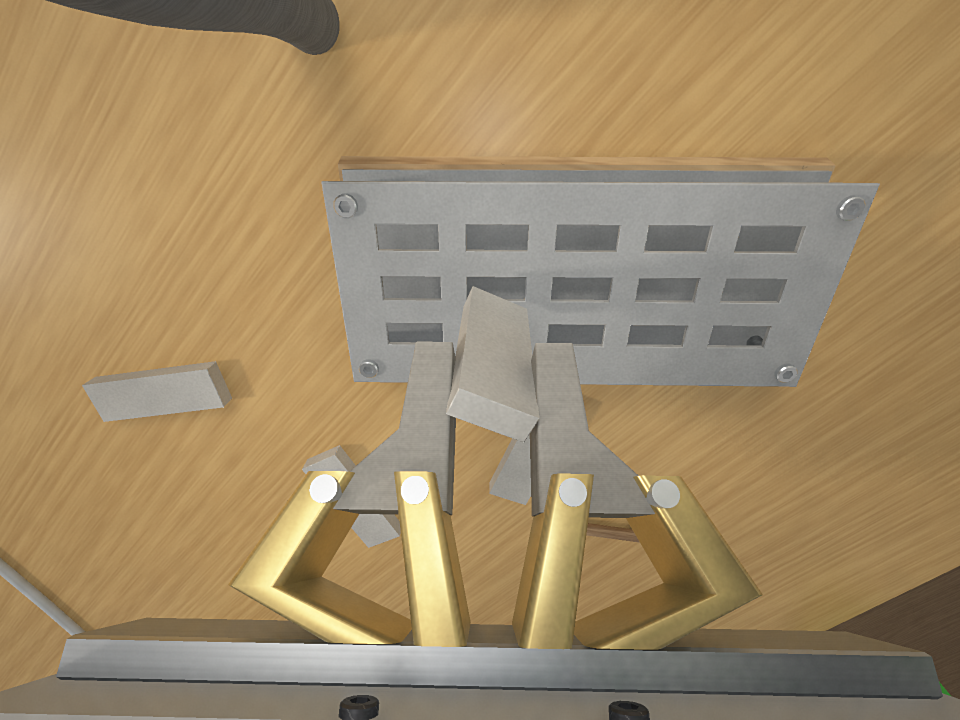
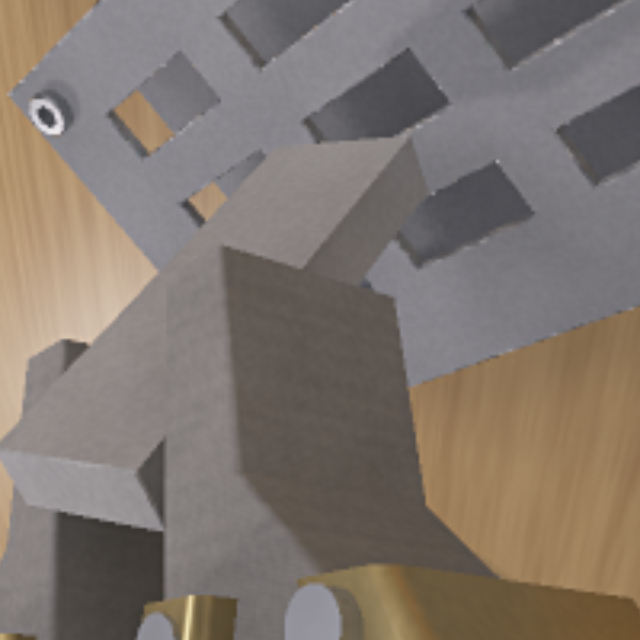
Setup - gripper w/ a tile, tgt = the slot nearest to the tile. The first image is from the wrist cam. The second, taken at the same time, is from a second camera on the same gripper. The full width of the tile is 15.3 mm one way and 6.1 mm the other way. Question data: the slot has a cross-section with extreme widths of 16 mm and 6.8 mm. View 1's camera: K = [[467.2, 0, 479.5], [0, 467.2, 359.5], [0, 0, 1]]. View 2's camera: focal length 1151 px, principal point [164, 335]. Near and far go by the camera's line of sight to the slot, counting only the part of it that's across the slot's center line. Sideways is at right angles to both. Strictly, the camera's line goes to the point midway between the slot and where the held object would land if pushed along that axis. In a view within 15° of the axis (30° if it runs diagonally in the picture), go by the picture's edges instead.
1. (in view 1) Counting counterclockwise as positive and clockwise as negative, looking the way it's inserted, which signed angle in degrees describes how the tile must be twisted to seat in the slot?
23°
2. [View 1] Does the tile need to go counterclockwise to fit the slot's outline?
Yes
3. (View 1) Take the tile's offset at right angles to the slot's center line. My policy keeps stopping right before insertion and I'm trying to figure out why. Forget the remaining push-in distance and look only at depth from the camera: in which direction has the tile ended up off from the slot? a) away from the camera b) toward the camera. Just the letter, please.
a
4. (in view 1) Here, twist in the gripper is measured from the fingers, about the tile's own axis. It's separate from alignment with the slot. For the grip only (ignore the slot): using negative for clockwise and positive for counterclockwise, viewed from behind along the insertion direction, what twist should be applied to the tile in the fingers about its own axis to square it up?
23°
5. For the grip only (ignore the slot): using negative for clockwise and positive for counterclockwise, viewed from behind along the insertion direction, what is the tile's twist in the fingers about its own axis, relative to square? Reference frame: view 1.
-23°
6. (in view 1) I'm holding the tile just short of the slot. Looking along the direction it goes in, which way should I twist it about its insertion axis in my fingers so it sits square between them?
Counterclockwise
